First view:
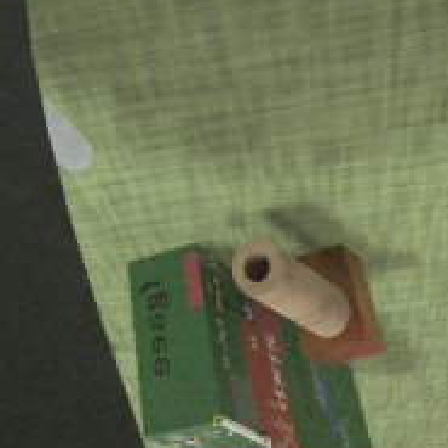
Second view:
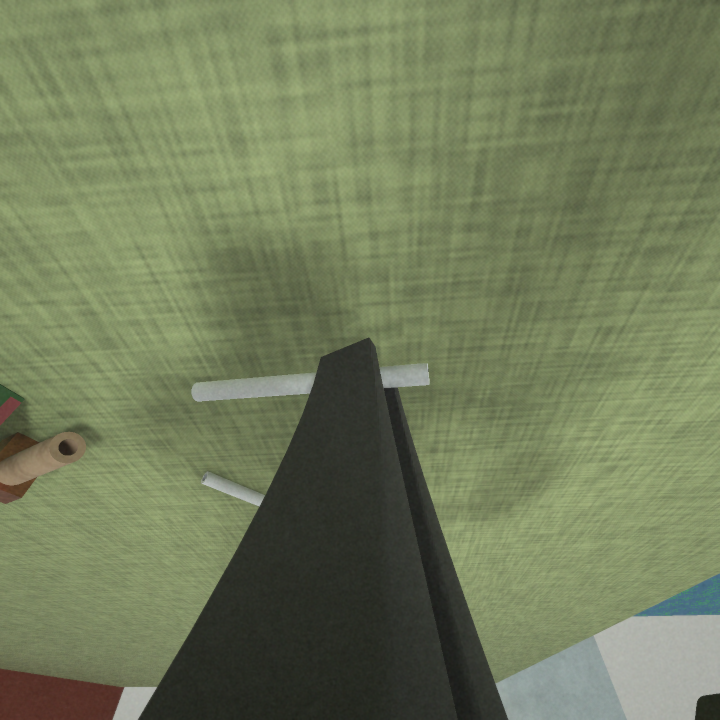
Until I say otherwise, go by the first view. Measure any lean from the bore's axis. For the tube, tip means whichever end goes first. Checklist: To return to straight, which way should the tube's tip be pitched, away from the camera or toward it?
The tip should be pitched 16° toward the camera.

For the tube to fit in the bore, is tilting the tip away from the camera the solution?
No
